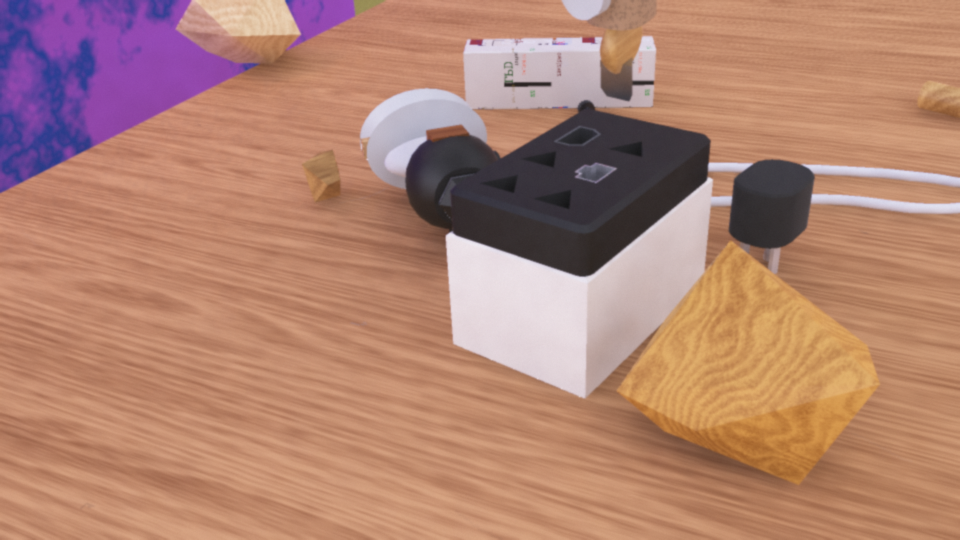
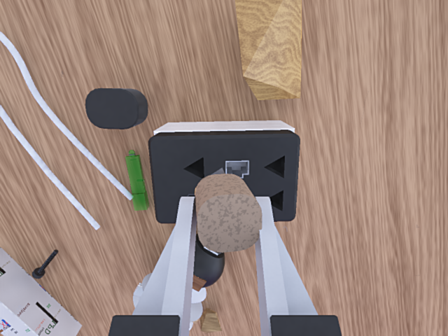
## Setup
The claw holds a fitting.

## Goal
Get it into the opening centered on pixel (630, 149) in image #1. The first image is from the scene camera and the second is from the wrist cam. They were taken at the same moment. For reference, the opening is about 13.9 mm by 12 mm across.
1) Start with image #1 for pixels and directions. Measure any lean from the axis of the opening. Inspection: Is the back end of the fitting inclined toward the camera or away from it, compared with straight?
The back end is inclined 8° toward the camera.
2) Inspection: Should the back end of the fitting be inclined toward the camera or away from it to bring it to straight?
The back end should be inclined 8° away from the camera.
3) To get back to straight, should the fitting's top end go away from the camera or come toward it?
Away
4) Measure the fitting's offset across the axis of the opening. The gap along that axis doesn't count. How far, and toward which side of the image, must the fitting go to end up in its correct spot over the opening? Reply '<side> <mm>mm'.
right 3.7mm
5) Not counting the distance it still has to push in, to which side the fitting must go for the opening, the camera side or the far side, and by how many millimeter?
To the far side, 10.7 mm.
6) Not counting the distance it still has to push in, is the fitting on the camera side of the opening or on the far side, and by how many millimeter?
On the camera side, 10.7 mm.
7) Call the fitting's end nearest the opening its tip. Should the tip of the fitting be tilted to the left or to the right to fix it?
The tip should be tilted to the left.
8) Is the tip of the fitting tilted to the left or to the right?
The tip is tilted to the right.
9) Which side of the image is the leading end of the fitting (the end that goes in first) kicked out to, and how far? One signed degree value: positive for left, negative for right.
-2°
